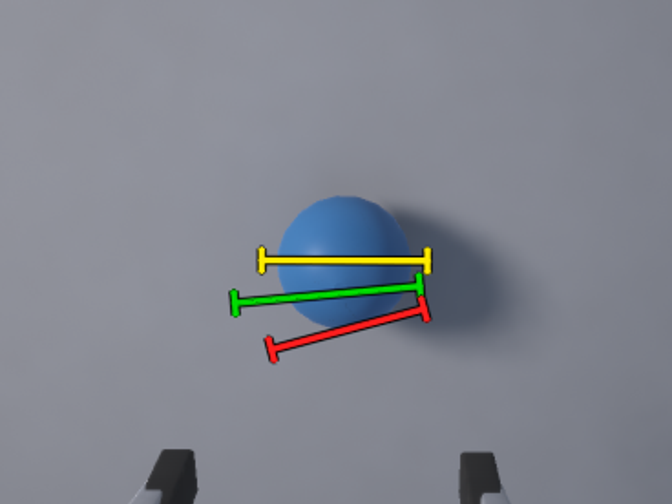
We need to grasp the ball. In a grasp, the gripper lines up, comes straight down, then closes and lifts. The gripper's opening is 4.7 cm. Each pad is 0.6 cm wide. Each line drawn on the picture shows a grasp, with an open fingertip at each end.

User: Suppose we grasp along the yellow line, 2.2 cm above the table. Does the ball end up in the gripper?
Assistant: Yes
